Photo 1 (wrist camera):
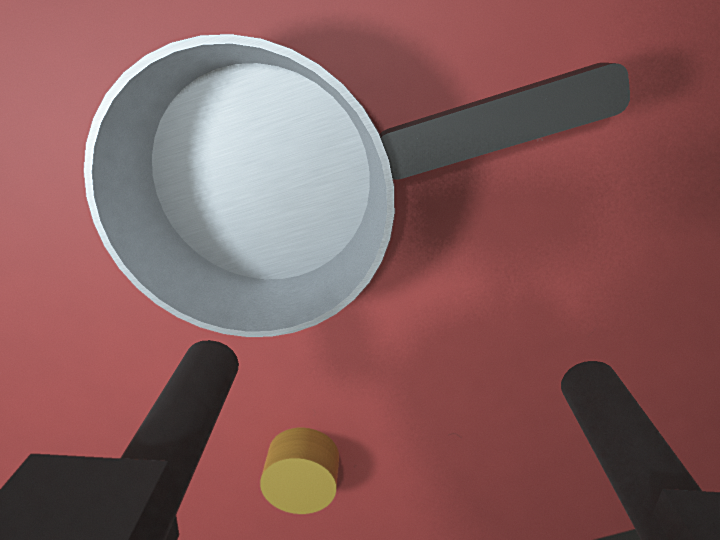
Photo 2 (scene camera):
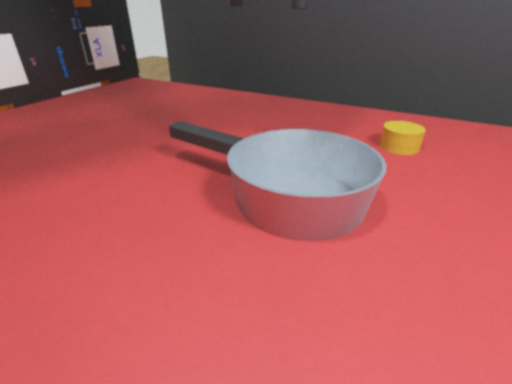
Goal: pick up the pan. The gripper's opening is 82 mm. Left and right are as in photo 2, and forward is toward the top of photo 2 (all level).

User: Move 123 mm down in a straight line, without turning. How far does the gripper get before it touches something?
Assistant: All the way
